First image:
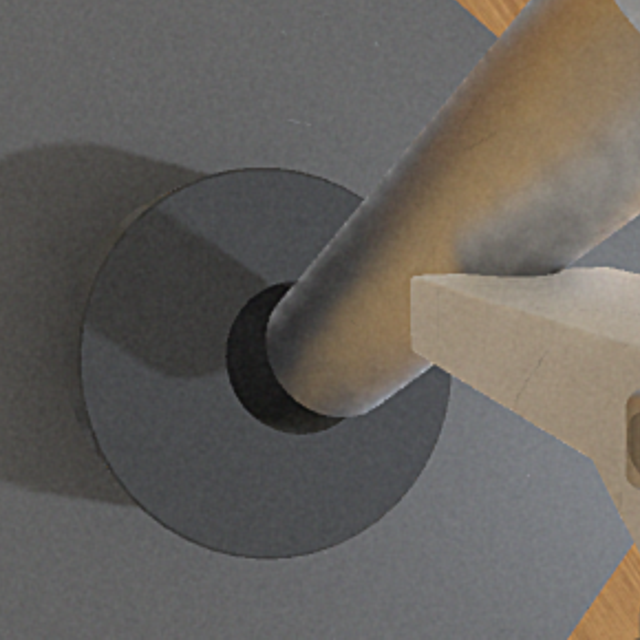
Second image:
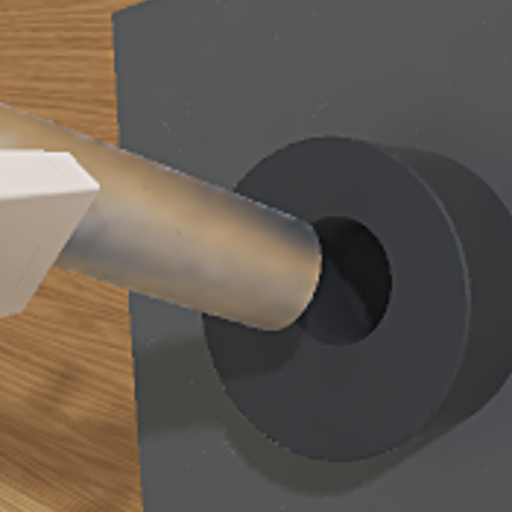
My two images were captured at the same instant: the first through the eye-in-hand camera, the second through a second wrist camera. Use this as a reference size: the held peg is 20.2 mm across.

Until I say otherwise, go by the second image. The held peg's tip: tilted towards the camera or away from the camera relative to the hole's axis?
Towards
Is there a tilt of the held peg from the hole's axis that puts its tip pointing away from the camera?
No
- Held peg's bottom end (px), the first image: (332, 348)
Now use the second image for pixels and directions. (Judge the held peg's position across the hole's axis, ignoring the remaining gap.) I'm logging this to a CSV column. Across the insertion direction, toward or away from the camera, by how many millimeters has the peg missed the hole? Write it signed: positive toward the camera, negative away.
-1
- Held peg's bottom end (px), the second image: (280, 274)
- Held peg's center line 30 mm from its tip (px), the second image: (136, 224)
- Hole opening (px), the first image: (299, 356)
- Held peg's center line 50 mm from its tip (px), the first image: (487, 202)
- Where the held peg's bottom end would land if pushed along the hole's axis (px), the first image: (301, 343)
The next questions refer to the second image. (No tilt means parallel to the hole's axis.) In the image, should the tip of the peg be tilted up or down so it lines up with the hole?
up
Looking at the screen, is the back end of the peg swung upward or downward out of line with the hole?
upward
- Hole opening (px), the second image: (335, 281)
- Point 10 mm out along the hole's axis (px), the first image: (319, 361)
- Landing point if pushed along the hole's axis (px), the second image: (329, 271)
